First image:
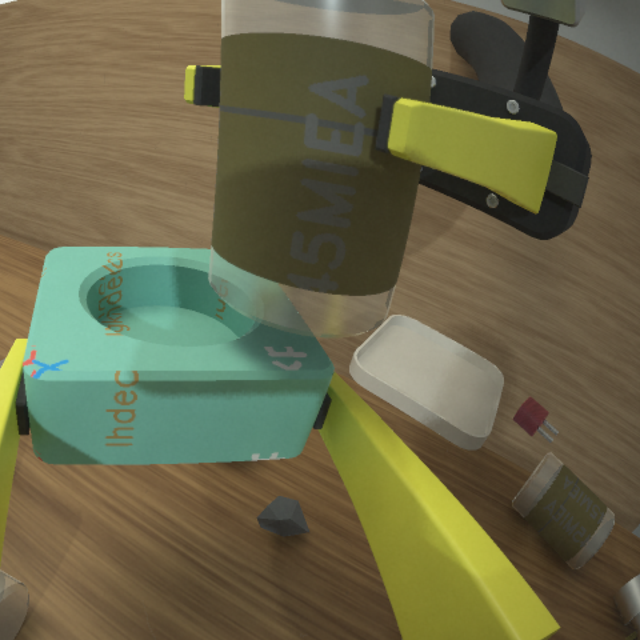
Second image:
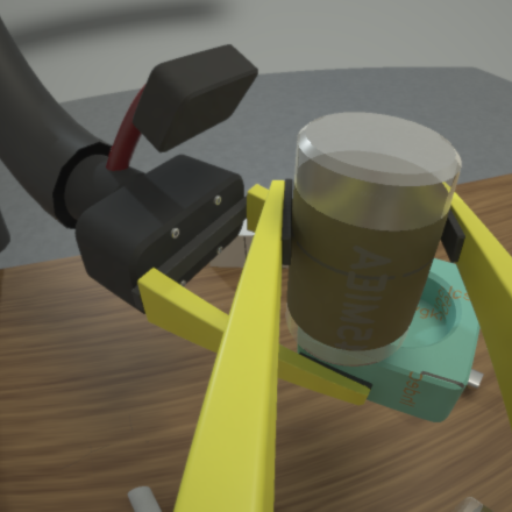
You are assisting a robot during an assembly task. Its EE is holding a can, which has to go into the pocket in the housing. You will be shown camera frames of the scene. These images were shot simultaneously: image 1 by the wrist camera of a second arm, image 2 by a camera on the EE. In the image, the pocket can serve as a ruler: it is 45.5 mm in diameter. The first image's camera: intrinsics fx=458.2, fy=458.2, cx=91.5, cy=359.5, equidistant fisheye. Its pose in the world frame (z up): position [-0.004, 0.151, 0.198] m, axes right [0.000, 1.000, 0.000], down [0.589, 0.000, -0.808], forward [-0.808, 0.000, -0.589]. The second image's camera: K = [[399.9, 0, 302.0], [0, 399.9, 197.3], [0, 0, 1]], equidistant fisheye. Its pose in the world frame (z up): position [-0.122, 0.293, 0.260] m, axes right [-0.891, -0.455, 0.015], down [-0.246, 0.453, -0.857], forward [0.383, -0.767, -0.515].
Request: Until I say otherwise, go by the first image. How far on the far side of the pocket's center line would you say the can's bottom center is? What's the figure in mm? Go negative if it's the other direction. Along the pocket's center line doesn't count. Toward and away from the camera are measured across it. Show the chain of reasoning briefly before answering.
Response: The first image: bottom at (297, 294), pocket at (172, 293)
The second image: bottom at (346, 319), pocket at (405, 301)
Let g be the gap along the axis, d the offset away from the first image's camera, and s the offset to the right in the first image
s ≈ 31.3 mm
In the first image it looks 3.4 mm out along the axis: 0.89 g + 0.45 d - 0.07 s = 3.4
In the second image it looks -18.7 mm across the axis (right is positive): 0.9 d - 0.43 s = -18.7
Solving: g = 9.2 mm, d = -5.8 mm
=> -5.8
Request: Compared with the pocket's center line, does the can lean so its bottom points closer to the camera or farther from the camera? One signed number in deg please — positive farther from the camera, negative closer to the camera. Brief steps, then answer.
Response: If it were straight, the can would be seen about 65° from end-on
It's seen about 67° from end-on
Its rear end leans 67 - 65 = 2° farther from the camera, so its bottom points closer to the camera
=> -2
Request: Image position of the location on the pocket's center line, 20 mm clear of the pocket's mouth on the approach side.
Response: (179, 221)
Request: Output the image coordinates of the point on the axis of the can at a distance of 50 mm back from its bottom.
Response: (325, 79)
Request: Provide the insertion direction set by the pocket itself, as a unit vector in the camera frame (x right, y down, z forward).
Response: [0.00, 0.81, 0.59]
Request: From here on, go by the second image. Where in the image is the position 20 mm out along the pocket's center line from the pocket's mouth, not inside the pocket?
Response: (413, 265)
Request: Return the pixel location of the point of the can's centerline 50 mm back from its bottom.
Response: (370, 202)
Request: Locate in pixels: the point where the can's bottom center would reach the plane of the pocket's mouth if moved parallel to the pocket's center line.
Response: (344, 335)
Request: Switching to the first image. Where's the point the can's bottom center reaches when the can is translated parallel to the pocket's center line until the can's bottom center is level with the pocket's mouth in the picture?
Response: (289, 327)
